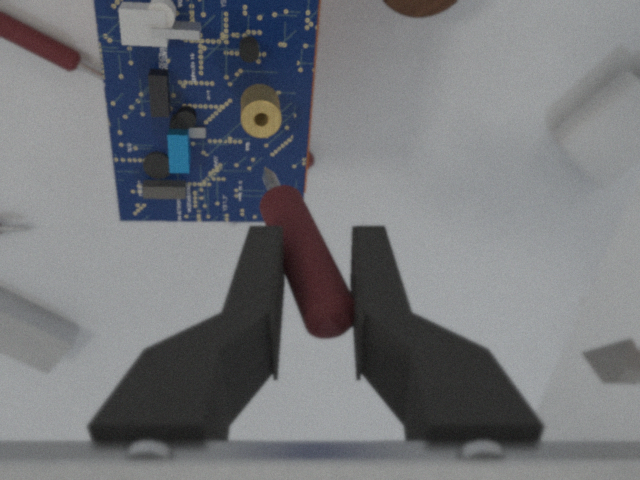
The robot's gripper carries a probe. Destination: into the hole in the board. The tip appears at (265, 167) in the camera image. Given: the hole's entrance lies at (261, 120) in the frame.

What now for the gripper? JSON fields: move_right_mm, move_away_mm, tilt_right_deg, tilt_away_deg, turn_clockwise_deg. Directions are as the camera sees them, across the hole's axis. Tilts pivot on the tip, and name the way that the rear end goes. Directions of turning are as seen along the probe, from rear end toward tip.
{"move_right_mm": 0.0, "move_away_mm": -5.6, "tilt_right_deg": -10, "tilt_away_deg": 0, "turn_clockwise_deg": 0}

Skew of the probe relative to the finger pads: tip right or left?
Left

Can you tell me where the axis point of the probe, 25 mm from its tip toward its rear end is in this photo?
(291, 228)

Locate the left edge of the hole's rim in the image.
(254, 120)

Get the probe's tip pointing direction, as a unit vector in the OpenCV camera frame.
[-0.28, -0.55, 0.79]

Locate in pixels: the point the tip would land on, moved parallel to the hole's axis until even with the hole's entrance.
(263, 141)

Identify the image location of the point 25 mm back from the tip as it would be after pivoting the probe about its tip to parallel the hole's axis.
(269, 230)

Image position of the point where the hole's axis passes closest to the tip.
(263, 145)

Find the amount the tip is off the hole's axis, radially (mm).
5.6
